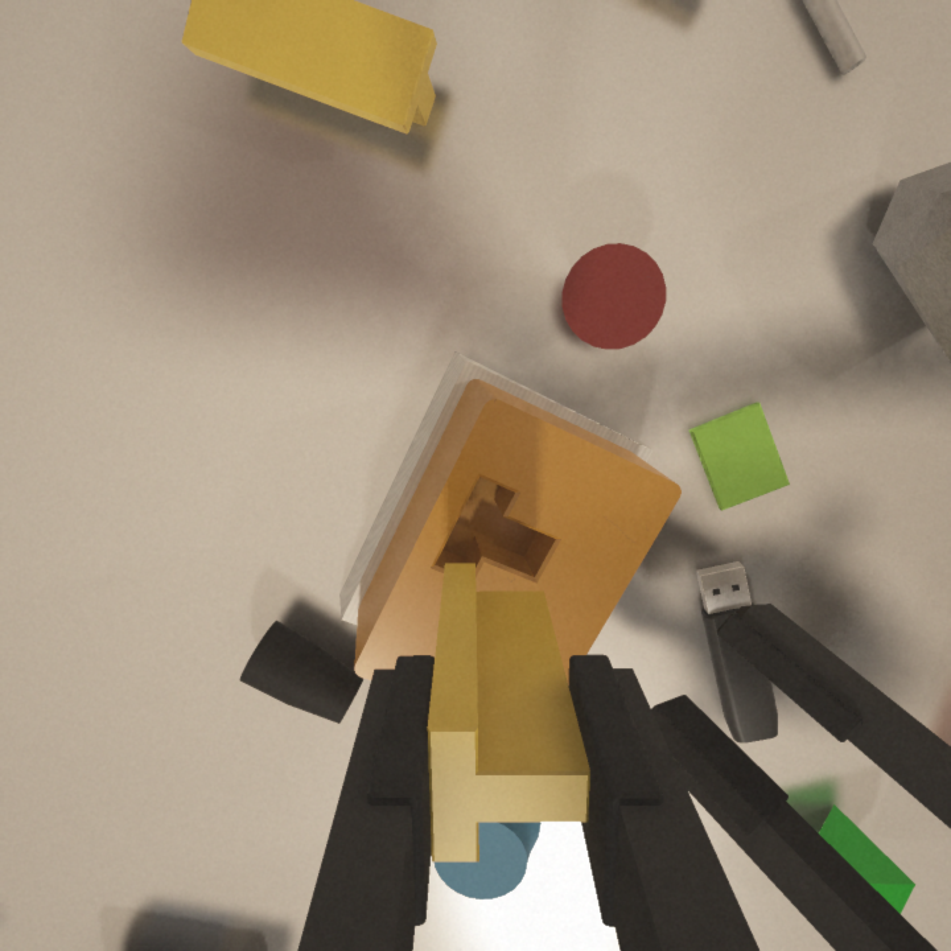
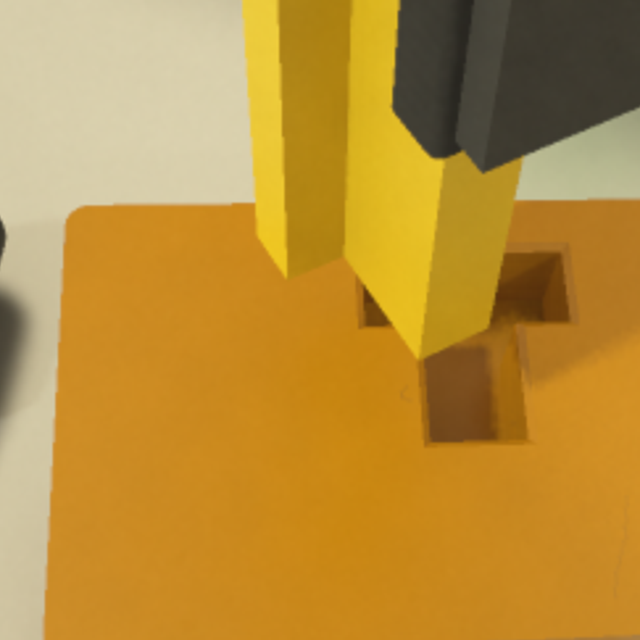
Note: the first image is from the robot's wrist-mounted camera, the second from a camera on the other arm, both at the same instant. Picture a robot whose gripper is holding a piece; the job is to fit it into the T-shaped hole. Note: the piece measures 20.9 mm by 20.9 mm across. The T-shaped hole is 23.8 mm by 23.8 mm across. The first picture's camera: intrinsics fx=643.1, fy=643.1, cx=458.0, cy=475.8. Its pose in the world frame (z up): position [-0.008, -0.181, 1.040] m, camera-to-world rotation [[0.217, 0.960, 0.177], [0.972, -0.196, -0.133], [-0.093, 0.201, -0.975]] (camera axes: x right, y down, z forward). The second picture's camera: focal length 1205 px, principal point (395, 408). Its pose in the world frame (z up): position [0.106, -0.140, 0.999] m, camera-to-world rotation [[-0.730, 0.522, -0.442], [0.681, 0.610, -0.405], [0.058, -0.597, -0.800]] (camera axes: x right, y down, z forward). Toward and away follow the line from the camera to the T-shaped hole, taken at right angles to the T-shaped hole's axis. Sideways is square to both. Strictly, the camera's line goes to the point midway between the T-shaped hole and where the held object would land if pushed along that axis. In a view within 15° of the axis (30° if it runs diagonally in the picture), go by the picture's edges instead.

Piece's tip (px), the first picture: (494, 607)
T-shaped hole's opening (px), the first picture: (502, 541)
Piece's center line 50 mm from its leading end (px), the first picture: (506, 767)
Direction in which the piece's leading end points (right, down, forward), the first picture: [0.02, -0.25, 0.97]
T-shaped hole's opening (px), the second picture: (471, 340)
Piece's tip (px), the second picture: (398, 271)
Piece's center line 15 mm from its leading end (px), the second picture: (407, 168)
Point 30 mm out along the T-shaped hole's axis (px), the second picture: (515, 193)
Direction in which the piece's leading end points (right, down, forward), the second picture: [-0.05, 0.52, 0.85]
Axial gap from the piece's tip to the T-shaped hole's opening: 15.6 mm
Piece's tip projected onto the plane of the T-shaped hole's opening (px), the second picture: (387, 340)
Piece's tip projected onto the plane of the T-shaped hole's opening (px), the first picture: (483, 575)
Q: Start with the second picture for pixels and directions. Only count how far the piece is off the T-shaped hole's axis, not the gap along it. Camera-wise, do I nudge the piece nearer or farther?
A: farther
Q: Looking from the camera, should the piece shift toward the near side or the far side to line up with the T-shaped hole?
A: Far side
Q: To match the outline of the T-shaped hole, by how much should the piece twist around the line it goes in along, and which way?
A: Clockwise, 27°.
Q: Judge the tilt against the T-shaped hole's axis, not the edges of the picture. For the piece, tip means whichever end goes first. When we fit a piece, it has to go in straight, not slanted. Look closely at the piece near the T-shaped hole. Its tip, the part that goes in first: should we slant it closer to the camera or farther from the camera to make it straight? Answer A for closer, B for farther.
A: B
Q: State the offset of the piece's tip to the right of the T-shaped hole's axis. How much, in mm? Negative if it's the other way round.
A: -9.2
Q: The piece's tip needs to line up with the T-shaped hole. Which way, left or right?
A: Right
